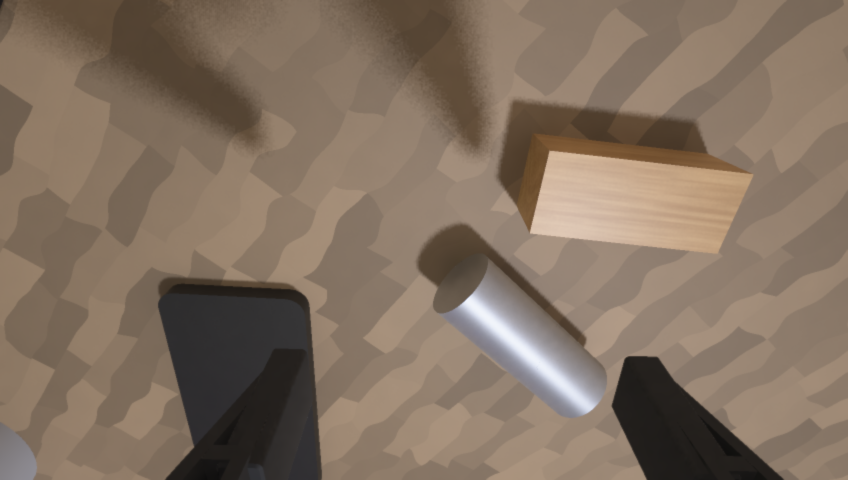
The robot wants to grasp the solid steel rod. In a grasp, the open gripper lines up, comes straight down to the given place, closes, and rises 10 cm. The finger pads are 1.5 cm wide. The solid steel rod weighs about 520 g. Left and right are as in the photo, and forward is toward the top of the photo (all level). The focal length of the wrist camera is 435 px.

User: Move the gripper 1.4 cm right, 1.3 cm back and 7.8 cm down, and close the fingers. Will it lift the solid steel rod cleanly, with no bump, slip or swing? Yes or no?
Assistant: No
